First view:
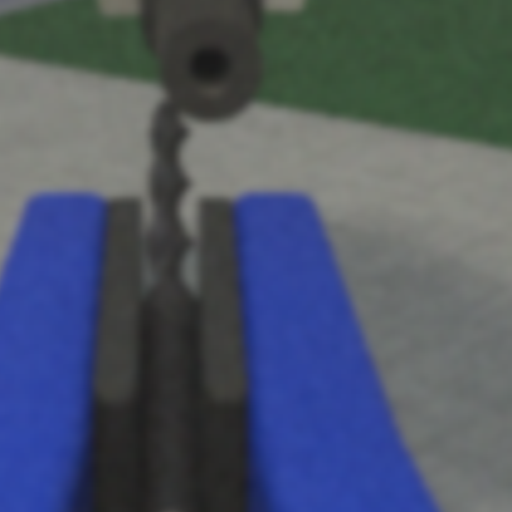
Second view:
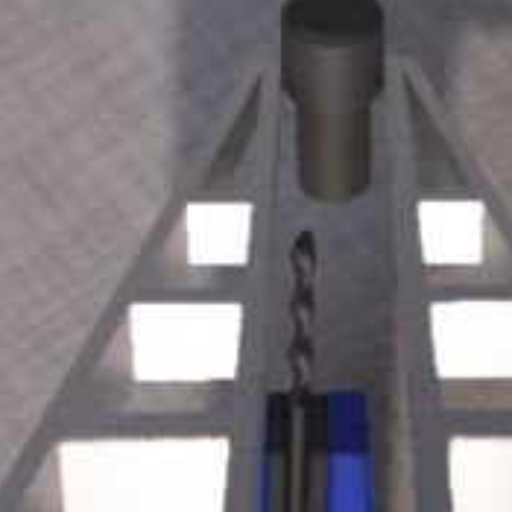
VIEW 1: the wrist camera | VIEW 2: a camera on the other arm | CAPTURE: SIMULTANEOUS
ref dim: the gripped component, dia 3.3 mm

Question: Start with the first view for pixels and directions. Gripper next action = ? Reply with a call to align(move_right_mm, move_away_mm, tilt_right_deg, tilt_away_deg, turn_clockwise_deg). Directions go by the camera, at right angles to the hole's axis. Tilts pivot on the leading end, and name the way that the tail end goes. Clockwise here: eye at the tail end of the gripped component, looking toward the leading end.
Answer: align(3.9, 0.5, 2, -1, 0)
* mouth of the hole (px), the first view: (211, 70)
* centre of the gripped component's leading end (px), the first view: (170, 117)
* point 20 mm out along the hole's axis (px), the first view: (229, 174)
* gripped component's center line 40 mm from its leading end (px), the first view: (170, 440)
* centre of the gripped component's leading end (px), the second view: (303, 238)
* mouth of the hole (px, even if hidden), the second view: (334, 175)
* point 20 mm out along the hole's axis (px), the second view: (335, 302)
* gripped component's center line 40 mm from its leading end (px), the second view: (296, 468)
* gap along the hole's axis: 9.7 mm
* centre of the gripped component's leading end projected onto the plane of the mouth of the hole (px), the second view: (301, 176)
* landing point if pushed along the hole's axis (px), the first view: (166, 70)

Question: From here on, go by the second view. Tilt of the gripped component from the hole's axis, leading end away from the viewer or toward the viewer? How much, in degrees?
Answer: toward, 1°
